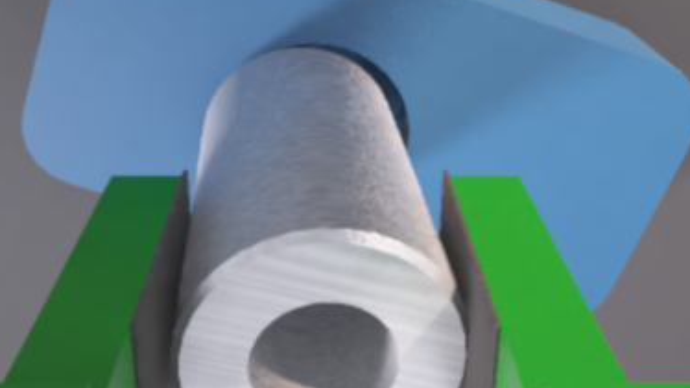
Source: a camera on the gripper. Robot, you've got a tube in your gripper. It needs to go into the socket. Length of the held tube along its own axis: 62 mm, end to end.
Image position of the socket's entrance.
[314, 133]
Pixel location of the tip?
[298, 136]
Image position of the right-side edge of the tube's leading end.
[391, 135]
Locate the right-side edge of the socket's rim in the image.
[409, 136]
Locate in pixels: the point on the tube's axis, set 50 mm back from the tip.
[317, 301]
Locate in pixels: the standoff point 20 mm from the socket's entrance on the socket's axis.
[314, 183]
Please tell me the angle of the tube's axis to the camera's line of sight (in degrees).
26.6°
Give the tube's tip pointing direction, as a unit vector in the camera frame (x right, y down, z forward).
[-0.07, -0.33, 0.94]
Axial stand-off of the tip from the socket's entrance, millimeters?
1.5 mm
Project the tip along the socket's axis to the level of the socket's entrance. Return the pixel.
[298, 133]
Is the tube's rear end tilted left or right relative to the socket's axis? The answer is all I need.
Right
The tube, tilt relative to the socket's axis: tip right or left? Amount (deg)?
Left, 4.1°
